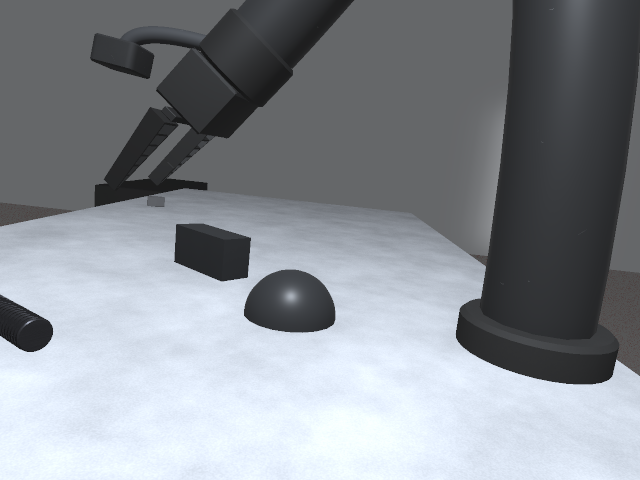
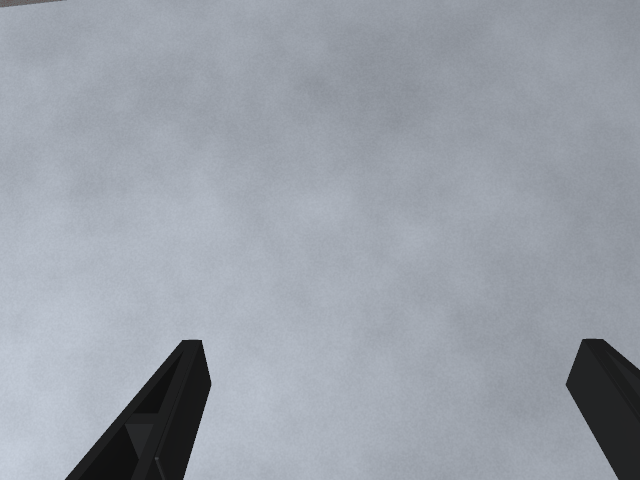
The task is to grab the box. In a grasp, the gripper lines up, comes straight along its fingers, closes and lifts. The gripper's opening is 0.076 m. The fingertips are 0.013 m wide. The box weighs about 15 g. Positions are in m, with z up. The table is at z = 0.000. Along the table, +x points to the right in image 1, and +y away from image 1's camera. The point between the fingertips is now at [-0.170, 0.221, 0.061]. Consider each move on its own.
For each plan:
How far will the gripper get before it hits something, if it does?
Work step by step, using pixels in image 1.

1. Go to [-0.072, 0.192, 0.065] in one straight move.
Path of the gripper's tip: [133, 182] to [231, 192]
Height above the table: 0.061 m to 0.065 m
Nothing is in the way.
Answer: All the way

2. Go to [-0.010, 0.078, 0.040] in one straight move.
Path of the gripper's tip: [133, 182] to [292, 253]
Height above the table: 0.061 m to 0.040 m
Nothing is in the way.
Answer: All the way

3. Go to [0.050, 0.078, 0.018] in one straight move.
Path of the gripper's tip: [133, 182] to [378, 295]
Height above the table: 0.061 m to 0.018 m
After 0.184 m, a finger hits the dome at [278, 271].
Answer: About 0.184 m

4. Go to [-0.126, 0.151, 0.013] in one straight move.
Path of the gripper's tip: [133, 182] to [151, 253]
Height above the table: 0.061 m to 0.013 m
After 0.088 m, a finger hits the box at [195, 223].
Answer: About 0.088 m

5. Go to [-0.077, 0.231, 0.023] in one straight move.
Path of the gripper's tip: [133, 182] to [231, 231]
Height above the table: 0.061 m to 0.023 m
After 0.064 m, a finger hits the box at [184, 223].
Answer: About 0.064 m
